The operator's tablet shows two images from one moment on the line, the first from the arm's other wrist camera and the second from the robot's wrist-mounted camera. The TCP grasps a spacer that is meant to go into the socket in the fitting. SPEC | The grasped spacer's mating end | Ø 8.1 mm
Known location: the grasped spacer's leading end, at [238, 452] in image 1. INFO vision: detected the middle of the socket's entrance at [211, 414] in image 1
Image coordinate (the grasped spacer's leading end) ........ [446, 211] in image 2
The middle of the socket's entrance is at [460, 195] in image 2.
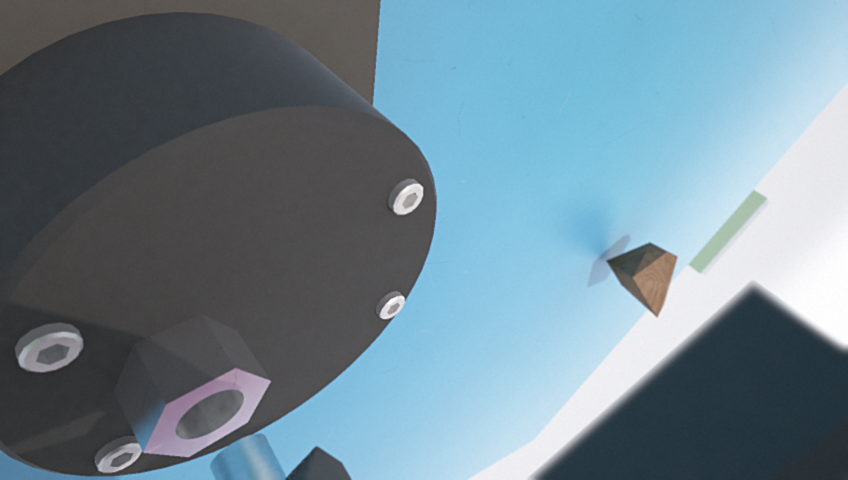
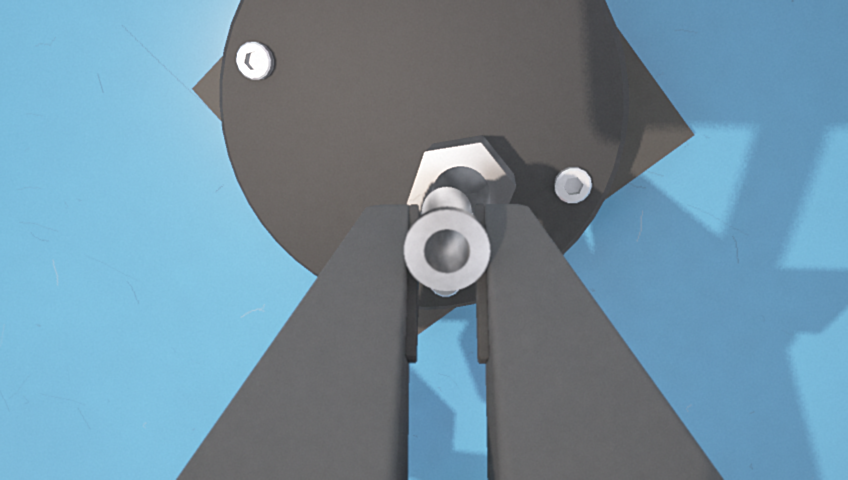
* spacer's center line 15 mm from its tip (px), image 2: [446, 238]
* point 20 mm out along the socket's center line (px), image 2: [451, 225]
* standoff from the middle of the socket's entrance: 8.5 mm
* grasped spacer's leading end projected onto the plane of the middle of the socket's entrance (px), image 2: [451, 199]
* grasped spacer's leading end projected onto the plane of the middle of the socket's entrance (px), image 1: [212, 406]
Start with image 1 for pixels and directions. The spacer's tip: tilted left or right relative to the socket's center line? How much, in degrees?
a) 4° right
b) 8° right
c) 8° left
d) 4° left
a
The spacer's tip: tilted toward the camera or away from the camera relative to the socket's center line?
toward
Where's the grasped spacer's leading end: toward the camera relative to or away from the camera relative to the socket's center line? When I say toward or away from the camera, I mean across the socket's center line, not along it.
toward
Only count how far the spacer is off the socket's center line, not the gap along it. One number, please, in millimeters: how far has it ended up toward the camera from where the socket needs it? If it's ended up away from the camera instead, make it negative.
+1.8 mm
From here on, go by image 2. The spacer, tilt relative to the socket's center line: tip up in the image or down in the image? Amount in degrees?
0°
